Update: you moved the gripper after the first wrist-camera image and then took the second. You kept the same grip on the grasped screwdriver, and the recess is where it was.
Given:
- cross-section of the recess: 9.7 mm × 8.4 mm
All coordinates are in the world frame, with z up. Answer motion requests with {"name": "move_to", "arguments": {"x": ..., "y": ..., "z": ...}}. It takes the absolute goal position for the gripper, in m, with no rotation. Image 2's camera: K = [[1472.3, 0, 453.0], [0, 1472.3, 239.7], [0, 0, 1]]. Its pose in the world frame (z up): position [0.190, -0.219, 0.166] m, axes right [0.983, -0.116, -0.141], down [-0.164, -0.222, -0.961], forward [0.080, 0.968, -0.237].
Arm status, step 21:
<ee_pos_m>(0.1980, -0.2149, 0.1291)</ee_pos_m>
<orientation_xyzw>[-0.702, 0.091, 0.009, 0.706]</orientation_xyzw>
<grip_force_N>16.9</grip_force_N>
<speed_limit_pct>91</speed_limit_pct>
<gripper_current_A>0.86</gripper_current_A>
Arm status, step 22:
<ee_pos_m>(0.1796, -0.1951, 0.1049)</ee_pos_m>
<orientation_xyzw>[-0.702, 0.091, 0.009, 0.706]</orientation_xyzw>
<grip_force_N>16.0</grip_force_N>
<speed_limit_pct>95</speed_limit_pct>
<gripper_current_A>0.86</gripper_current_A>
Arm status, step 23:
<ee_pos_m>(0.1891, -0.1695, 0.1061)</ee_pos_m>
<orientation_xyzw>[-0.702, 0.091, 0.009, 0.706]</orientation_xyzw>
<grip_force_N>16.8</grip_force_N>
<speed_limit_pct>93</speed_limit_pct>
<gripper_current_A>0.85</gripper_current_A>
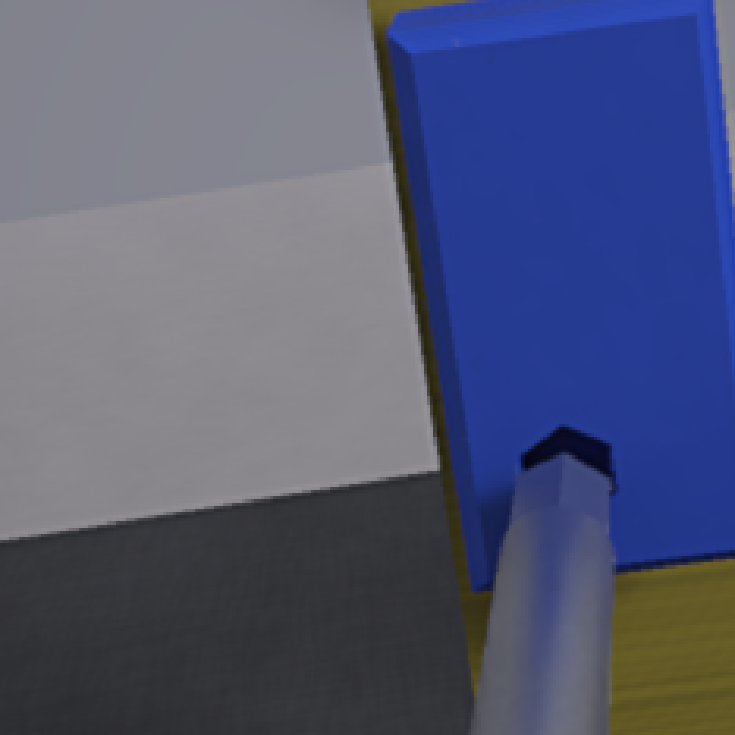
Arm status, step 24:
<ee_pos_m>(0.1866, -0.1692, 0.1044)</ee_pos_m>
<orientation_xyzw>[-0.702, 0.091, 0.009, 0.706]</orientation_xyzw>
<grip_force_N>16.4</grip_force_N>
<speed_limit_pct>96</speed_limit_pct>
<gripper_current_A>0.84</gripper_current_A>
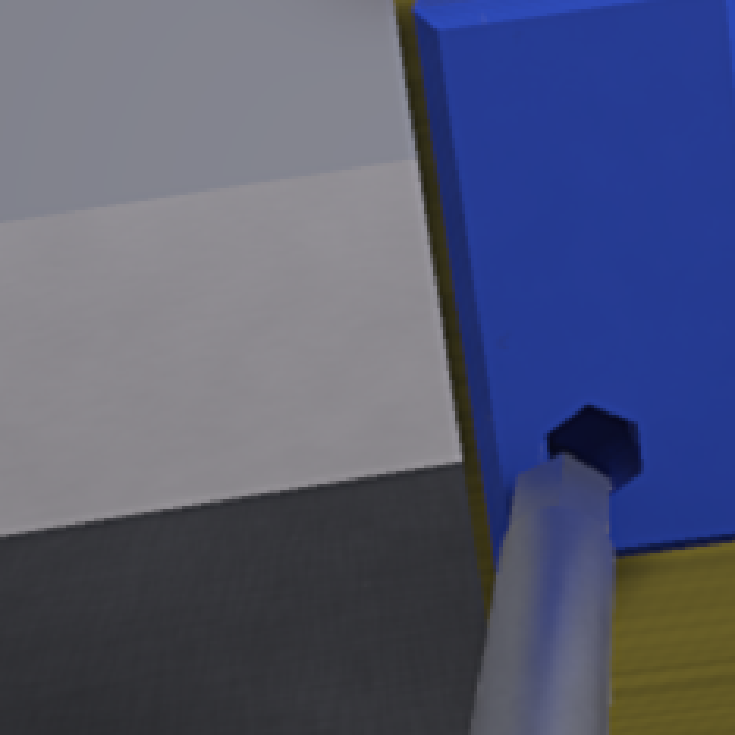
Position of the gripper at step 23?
(0.1891, -0.1695, 0.1061)
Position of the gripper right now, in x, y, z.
(0.1866, -0.1692, 0.1044)
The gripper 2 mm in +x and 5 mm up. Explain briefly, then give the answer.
Now at (0.1866, -0.1692, 0.1044)
Move by (0.0020, 0.0000, 0.0050)
x: 0.1866 + 0.0020 = 0.1886
y: -0.1692 + 0.0000 = -0.1692
z: 0.1044 + 0.0050 = 0.1094
Final answer: {"name": "move_to", "arguments": {"x": 0.1886, "y": -0.1692, "z": 0.1094}}
